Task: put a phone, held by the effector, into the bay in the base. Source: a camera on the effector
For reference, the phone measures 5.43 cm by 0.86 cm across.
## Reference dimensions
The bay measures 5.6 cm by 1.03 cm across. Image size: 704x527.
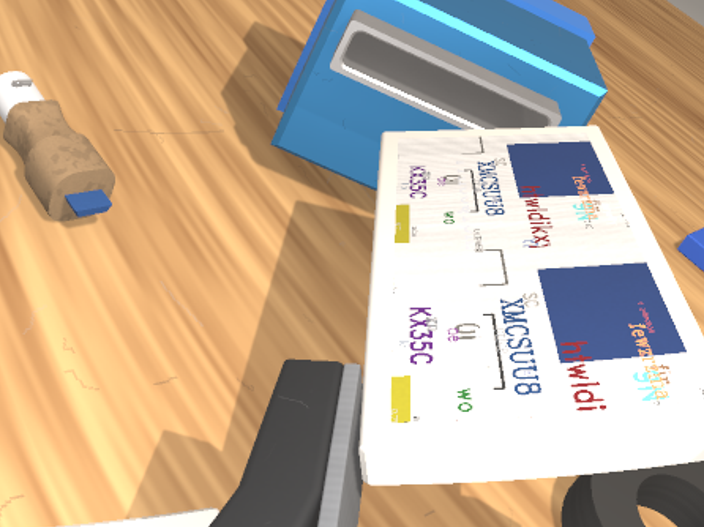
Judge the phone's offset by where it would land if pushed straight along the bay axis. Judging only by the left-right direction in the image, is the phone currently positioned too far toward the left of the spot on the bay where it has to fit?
No

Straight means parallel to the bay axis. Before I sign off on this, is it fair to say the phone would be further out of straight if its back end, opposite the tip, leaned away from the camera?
No

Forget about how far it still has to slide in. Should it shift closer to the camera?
Yes

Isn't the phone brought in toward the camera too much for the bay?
No

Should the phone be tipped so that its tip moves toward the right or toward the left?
Its tip should move toward the right.

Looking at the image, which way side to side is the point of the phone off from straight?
Left

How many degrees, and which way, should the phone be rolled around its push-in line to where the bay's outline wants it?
27° clockwise.

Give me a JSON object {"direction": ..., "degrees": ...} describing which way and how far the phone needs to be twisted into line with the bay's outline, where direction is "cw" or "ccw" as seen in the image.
{"direction": "cw", "degrees": 27}

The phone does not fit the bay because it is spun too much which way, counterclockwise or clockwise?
counterclockwise
